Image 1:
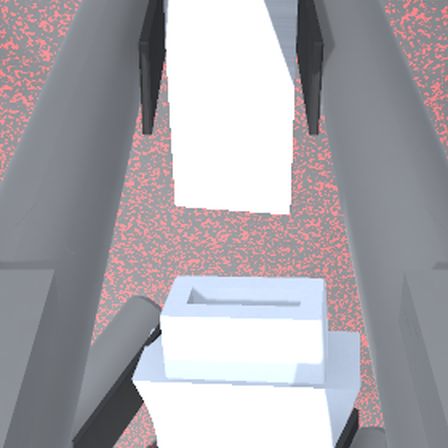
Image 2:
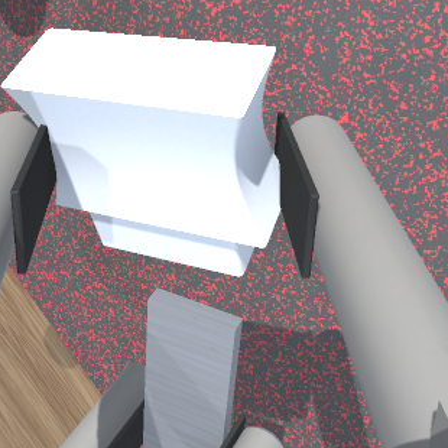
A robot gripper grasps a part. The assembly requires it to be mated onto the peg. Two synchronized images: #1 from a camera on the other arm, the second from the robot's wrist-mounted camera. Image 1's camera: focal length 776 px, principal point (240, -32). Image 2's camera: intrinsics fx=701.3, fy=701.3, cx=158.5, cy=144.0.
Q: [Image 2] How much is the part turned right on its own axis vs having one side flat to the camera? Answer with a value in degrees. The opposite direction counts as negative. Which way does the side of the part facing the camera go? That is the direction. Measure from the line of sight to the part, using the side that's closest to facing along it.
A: -35
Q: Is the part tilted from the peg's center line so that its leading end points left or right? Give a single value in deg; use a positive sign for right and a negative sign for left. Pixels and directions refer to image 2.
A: +13
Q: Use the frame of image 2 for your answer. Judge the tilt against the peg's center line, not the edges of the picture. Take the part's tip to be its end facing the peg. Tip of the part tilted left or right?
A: Right
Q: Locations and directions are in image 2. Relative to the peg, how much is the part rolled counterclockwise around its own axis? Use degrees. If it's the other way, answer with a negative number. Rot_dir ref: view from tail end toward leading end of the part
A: +2
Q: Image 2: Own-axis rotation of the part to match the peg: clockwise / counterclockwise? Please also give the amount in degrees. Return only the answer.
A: clockwise, 2°
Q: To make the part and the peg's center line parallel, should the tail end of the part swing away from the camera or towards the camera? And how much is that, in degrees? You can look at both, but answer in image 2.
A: away, 16°
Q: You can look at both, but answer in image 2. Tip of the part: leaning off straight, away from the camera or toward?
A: Away
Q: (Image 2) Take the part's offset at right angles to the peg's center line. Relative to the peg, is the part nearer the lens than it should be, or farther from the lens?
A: Nearer
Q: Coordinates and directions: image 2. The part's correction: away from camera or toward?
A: Away from the camera.
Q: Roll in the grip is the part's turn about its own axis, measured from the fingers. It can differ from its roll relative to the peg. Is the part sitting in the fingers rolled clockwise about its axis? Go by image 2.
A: yes
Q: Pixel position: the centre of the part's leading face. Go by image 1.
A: (244, 296)
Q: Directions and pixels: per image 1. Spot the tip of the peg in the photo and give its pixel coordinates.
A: (233, 200)
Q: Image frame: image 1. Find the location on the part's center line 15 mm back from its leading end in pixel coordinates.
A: (251, 383)
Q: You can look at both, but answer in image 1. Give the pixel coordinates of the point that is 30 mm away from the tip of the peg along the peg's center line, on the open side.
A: (235, 330)
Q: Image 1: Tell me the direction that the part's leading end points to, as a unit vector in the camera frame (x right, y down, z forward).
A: [-0.07, -0.98, -0.16]
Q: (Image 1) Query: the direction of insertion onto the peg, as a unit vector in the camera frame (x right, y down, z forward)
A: [0.00, -0.87, -0.49]
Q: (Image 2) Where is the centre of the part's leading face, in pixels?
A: (182, 233)
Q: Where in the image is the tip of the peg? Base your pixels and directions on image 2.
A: (194, 308)
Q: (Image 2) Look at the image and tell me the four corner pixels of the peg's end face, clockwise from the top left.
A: (157, 287), (242, 318), (235, 331), (147, 299)
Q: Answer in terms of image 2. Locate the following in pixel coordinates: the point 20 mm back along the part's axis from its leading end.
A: (156, 145)
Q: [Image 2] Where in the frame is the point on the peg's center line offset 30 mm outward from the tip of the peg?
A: (205, 160)
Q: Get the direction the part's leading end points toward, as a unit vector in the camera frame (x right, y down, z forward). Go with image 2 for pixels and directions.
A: [0.21, 0.71, 0.67]
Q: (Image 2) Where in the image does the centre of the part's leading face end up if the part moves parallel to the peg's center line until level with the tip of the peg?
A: (177, 315)
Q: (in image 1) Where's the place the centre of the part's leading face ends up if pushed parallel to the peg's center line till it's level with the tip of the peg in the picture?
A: (244, 217)
